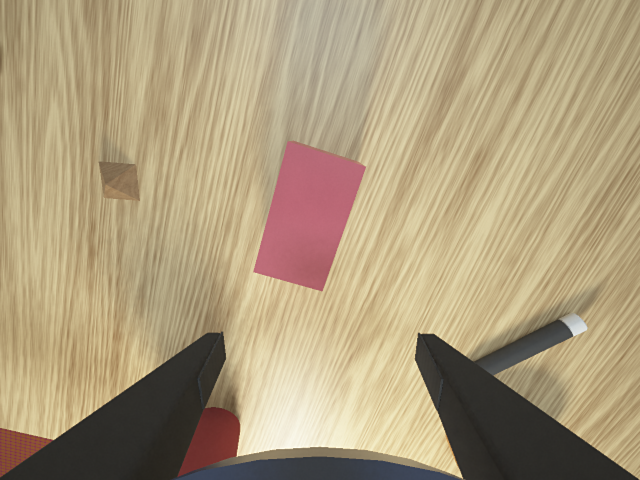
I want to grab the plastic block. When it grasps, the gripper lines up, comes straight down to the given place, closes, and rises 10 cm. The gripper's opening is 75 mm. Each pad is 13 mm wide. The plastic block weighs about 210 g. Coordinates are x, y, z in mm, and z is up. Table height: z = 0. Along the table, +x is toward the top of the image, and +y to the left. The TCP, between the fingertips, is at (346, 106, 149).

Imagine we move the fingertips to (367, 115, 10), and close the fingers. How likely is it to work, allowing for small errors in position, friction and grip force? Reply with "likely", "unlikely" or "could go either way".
likely

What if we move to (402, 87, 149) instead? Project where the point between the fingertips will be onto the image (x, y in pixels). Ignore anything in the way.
(376, 205)

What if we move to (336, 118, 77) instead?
(301, 284)

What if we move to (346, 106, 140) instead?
(320, 331)

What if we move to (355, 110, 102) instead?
(311, 273)
